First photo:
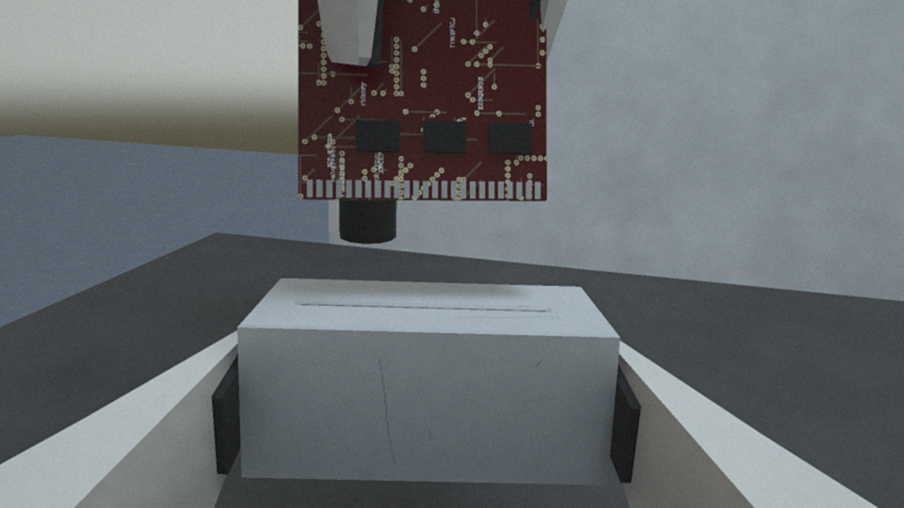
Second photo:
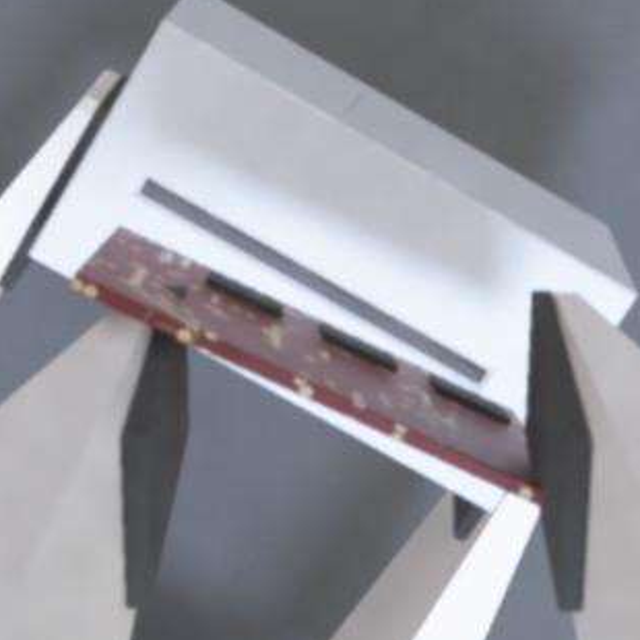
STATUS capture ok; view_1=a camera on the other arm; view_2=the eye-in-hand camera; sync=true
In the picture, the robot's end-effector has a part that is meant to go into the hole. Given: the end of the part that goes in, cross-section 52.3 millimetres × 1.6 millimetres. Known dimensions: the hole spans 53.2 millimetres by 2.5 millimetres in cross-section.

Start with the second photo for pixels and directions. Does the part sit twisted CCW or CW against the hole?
It sits twisted 5° CCW.
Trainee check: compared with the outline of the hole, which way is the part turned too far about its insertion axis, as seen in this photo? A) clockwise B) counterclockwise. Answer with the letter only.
B
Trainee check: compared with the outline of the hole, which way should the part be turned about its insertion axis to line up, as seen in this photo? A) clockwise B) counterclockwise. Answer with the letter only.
A
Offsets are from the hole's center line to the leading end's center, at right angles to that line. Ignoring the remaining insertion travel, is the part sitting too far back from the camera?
No.
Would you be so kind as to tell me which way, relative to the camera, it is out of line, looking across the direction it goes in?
Toward the camera
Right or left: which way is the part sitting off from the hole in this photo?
right
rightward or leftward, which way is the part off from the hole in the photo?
rightward
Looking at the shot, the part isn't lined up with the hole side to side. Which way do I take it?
Left
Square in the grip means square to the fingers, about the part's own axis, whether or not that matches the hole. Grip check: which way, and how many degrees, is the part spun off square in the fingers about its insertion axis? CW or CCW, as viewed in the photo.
CW 25°
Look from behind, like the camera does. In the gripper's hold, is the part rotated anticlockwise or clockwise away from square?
It's rotated clockwise by 25 degrees.
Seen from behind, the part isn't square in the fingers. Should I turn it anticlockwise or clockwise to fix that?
anticlockwise
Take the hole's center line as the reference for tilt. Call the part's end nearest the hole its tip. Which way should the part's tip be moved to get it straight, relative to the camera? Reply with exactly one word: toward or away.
toward
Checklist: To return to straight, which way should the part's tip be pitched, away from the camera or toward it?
The tip should be pitched 12° toward the camera.
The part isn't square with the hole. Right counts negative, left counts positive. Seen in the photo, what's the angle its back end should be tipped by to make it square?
3°
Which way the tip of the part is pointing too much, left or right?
It points too much to the left.
